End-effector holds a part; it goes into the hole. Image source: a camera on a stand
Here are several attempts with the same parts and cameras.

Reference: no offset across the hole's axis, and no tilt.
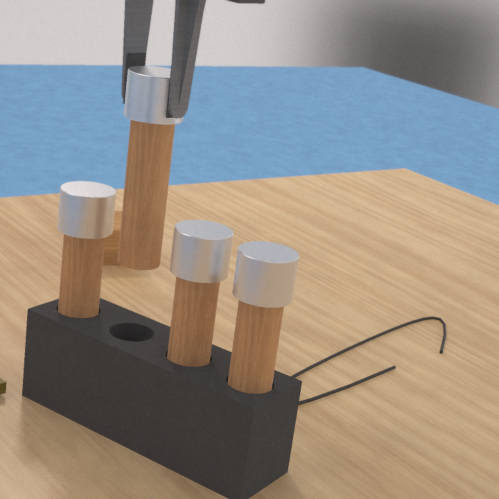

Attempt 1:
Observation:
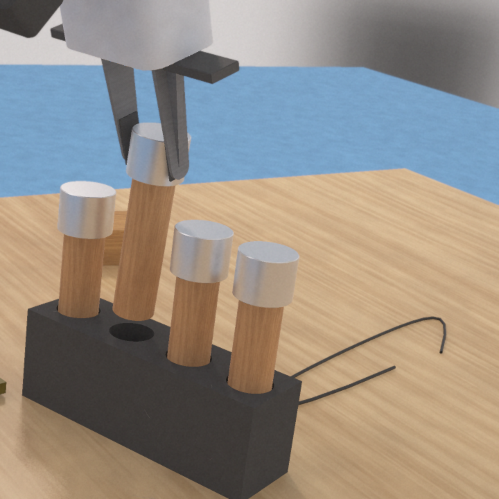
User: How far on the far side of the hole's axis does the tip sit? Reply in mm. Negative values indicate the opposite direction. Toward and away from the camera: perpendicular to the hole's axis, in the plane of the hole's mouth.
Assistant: 2.0
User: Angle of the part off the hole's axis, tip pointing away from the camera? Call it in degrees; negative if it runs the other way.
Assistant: 4
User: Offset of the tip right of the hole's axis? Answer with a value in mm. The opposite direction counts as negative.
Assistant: -0.4
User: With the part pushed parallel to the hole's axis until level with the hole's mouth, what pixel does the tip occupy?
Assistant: x=131, y=330

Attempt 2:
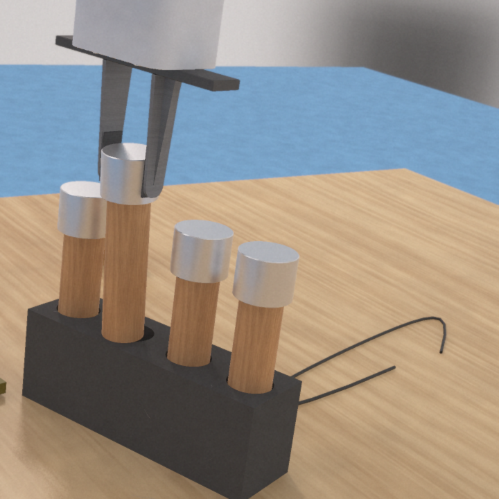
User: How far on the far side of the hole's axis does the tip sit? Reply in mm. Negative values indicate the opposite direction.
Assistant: -5.7
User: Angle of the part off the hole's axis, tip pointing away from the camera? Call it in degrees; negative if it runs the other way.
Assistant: 3
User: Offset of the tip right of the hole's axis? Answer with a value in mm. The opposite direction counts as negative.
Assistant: -5.6
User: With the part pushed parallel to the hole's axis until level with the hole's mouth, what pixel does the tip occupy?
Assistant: x=122, y=334

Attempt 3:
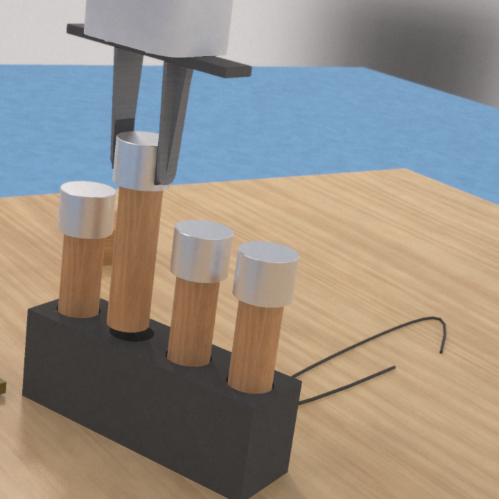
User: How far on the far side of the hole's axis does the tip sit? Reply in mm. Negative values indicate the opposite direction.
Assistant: -6.1
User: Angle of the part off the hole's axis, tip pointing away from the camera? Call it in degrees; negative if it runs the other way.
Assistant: 0
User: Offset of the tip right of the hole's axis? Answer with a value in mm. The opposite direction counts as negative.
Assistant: -3.0
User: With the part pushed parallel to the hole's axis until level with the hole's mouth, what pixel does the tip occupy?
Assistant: x=126, y=335

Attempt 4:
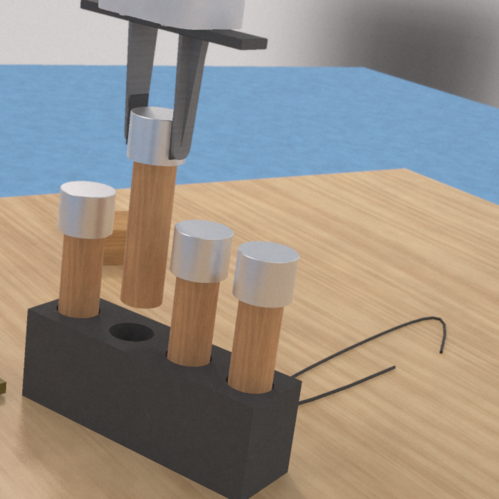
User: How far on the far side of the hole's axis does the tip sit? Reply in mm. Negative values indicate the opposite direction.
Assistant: -3.3
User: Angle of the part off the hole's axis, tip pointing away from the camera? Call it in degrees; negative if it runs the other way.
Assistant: 0
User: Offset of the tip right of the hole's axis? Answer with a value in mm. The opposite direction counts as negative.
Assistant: 4.0
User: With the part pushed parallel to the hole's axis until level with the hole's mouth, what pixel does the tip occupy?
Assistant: x=137, y=334

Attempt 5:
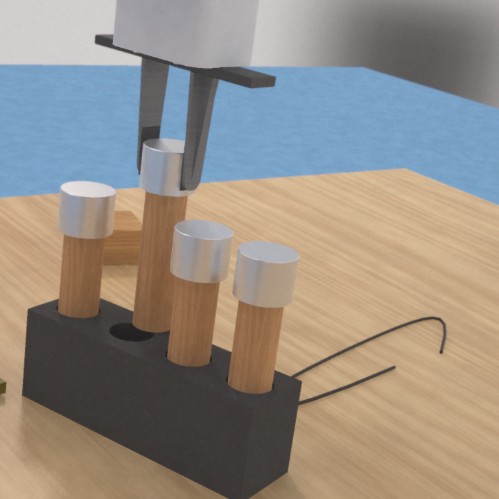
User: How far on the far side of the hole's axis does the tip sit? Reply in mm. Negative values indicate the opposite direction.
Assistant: 14.5
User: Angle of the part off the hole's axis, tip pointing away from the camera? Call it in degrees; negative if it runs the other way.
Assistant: 0
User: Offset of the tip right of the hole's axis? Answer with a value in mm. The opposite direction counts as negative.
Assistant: 12.9
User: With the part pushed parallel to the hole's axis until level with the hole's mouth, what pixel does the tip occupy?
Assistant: x=152, y=324

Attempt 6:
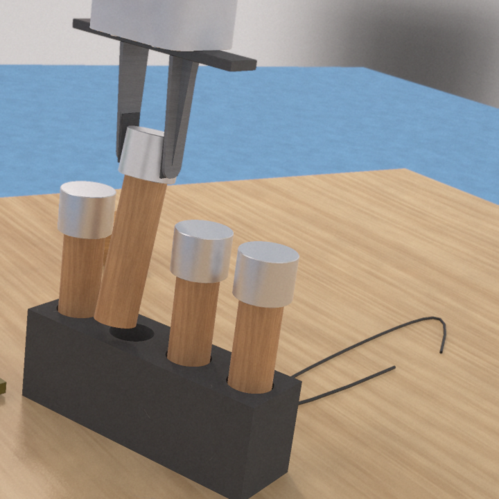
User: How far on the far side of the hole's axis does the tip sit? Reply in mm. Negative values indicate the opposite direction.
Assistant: -14.2
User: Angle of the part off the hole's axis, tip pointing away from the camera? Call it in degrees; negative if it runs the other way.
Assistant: -8
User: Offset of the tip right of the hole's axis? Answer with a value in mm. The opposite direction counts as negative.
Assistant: -11.1
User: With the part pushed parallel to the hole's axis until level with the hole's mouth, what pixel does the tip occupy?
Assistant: x=113, y=339

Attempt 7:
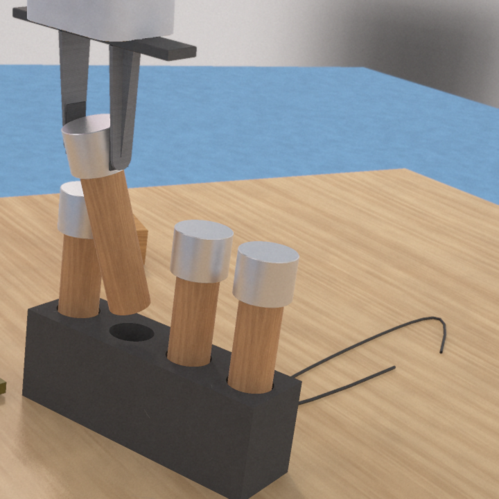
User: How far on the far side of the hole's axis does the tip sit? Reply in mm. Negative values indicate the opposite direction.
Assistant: -4.6
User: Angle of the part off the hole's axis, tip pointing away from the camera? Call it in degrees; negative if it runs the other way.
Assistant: 5
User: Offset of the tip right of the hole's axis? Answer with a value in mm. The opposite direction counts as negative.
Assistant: -2.8
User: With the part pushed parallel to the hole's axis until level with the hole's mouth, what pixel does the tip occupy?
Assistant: x=127, y=334
